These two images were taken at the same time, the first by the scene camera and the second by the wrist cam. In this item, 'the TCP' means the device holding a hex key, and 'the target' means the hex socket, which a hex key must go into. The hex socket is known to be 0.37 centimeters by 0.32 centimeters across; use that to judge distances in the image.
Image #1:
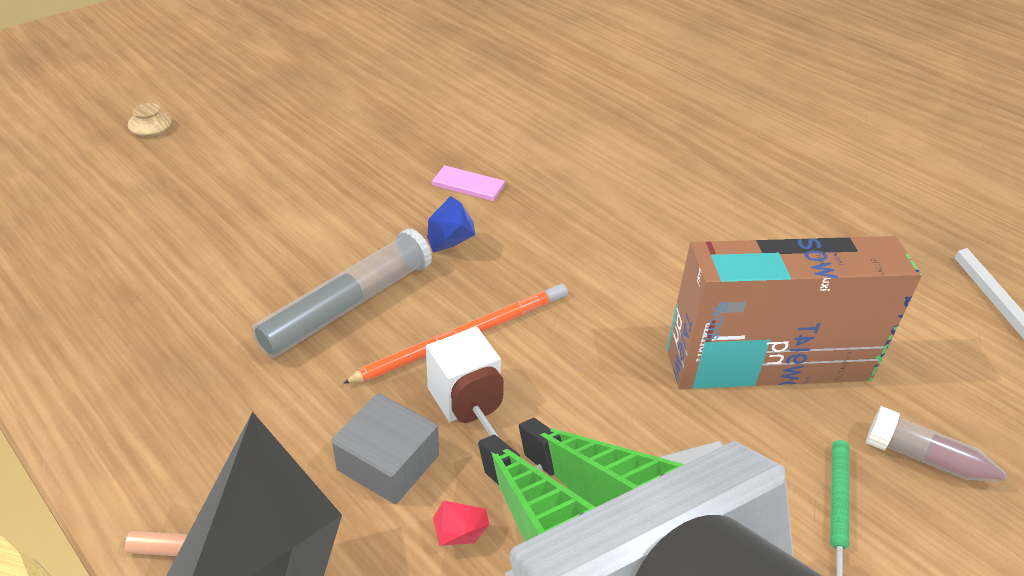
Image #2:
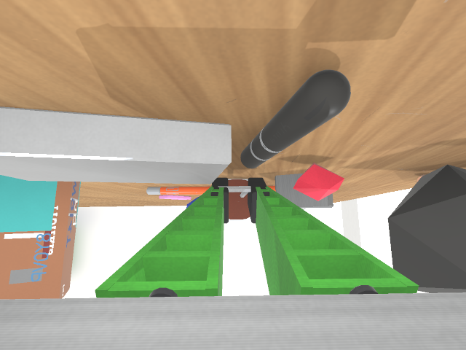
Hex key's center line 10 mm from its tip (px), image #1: (485, 422)
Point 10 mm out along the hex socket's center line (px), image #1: (483, 420)
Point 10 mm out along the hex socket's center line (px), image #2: (242, 194)
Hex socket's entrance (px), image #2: (242, 195)
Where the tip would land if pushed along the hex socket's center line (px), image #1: (473, 405)
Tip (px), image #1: (475, 407)

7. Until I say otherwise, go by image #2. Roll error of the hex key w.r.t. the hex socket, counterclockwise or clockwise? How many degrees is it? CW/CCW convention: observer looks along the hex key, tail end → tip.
Hard to tell from this view: somewhere between 7 deg clockwise and 42 deg counterclockwise. I'd look again from closer, or from another side.

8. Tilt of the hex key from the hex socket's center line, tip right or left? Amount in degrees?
0 deg
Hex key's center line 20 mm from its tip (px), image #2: (244, 192)
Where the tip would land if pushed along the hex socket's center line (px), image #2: (241, 195)
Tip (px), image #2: (242, 195)
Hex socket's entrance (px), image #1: (473, 405)

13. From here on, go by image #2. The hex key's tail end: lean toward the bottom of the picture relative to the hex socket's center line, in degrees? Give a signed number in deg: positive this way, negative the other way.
0
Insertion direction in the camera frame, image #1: [-0.49, -0.60, 0.63]
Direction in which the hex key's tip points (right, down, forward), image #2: [-0.02, 0.16, 0.99]

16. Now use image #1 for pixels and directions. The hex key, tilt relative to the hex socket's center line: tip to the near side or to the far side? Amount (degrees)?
0 deg
